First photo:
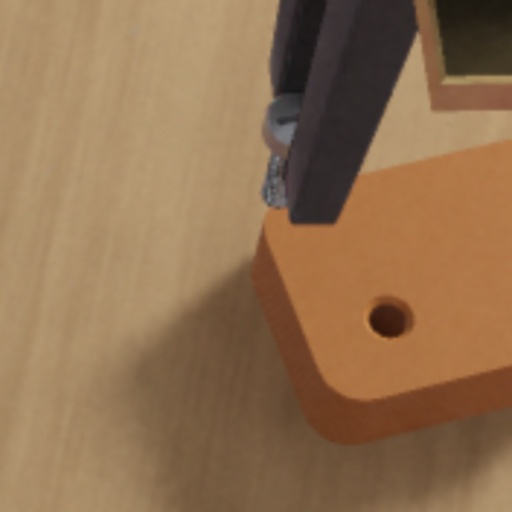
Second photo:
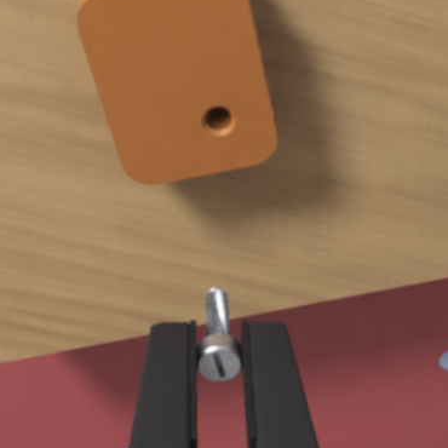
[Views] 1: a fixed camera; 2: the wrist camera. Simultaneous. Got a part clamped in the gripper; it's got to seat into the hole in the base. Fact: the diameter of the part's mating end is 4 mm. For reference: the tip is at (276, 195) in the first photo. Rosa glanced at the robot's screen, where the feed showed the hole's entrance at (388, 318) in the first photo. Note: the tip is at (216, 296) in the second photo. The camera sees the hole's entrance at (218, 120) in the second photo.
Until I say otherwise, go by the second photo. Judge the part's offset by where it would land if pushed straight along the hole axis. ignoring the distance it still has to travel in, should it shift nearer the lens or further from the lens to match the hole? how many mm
nearer the lens, 18 mm
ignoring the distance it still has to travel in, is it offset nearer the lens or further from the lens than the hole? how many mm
further from the lens, 18 mm
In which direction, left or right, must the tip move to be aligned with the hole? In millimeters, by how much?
2 mm right
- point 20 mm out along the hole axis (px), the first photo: (414, 241)
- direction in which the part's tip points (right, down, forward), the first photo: [-0.02, 0.54, 0.84]
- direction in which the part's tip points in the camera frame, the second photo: [-0.06, -0.60, 0.80]
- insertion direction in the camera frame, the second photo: [-0.06, -0.60, 0.80]
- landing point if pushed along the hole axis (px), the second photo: (212, 202)
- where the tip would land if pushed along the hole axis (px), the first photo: (243, 315)
